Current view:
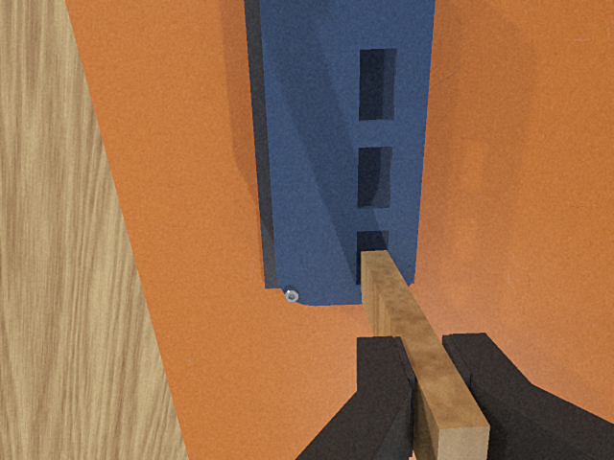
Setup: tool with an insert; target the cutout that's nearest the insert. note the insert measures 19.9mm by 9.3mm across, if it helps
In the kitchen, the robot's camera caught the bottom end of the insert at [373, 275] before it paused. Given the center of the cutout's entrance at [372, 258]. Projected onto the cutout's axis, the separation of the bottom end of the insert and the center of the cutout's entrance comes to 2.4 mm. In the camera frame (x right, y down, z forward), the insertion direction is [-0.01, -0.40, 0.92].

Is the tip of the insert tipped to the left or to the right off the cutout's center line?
Left

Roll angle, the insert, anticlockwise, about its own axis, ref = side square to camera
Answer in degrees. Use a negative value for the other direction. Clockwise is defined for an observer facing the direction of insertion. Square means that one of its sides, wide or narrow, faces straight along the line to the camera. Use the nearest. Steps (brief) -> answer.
Across its tip, its midline runs from [361, 276] to [386, 275]
Square to the camera, that would run from [362, 280] to [385, 270]
So it's rolled about 22° clockwise
Answer: -22

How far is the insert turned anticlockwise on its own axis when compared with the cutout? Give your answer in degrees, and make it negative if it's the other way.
1

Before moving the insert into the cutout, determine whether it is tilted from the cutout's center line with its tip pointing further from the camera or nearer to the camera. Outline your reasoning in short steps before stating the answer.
Tip at [373, 275]
50 mm back along its center line: [408, 352]
If it were straight, that would be at [402, 365]
The difference has a component of 10.6 px nearer to the camera
At about 2.94 px/mm, that's 10.6 / 2.94 = 3.6 mm
Its rear end leans asin(3.6 / 50) = 4° that way, so its tip points further from the camera
Answer: Further

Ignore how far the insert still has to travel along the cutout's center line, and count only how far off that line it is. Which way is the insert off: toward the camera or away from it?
Away from the camera, 6.0 mm.
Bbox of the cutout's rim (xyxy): [356, 230, 388, 284]
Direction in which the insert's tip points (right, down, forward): [-0.04, -0.32, 0.95]
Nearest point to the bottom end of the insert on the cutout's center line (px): [373, 261]
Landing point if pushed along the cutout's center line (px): [372, 272]
